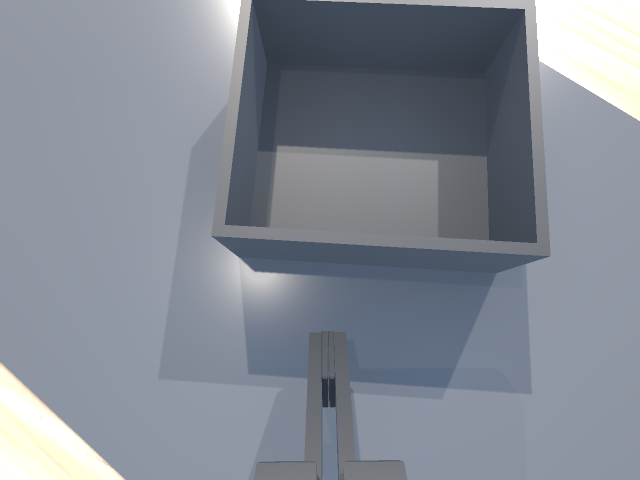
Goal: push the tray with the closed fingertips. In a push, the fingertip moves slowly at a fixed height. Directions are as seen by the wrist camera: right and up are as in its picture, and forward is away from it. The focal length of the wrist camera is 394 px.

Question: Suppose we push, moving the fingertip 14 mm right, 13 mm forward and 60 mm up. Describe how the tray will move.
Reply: It slides along with almost no turn.

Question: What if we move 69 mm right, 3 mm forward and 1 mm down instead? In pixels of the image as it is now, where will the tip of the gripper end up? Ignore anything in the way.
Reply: (509, 345)

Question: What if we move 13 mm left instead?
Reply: (292, 345)
